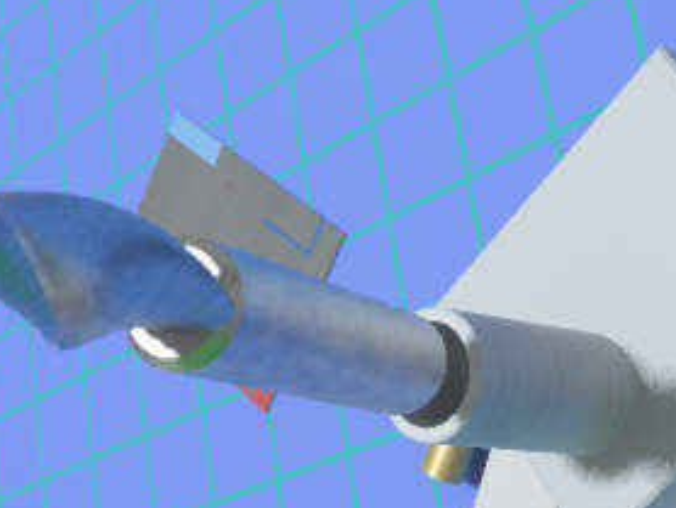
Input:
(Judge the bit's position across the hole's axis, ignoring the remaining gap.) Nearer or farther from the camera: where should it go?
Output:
farther

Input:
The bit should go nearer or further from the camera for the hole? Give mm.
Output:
Further, 7 mm.

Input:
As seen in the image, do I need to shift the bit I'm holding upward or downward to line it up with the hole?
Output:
downward

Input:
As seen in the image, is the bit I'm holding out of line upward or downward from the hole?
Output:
upward

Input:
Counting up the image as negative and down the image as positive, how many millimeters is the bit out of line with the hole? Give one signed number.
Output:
-1 mm

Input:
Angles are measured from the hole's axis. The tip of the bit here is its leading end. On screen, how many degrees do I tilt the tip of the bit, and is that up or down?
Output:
3°, up

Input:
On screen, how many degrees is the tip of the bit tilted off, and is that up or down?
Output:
3°, down

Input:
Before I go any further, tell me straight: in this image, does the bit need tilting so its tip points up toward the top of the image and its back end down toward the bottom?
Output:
Yes

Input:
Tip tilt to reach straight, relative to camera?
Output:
22° toward the camera.

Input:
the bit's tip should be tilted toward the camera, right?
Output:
yes

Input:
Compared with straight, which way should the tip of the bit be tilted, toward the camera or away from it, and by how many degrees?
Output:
Toward the camera, 22°
